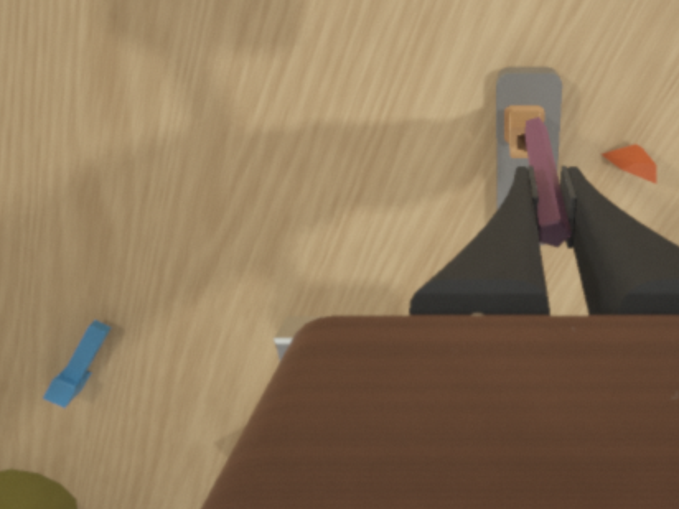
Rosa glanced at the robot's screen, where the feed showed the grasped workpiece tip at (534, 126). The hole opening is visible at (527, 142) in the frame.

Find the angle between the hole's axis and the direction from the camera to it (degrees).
21 deg

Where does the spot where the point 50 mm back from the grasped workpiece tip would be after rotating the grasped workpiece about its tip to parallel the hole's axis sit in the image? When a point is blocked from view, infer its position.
(547, 183)

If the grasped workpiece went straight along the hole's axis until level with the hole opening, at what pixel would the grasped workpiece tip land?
(534, 126)

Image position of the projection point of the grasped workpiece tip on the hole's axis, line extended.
(527, 143)

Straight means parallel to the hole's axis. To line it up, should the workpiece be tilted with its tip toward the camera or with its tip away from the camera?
Tilt it 3° with its tip away from the camera.

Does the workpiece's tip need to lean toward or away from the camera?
It needs to lean away from the camera.

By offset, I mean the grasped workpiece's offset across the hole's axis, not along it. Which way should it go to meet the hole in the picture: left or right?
Left

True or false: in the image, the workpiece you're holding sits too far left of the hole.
False

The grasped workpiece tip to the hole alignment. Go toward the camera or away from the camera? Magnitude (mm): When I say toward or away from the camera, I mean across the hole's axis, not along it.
Away, 6 mm

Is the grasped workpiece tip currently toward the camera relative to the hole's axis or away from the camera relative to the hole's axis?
Toward
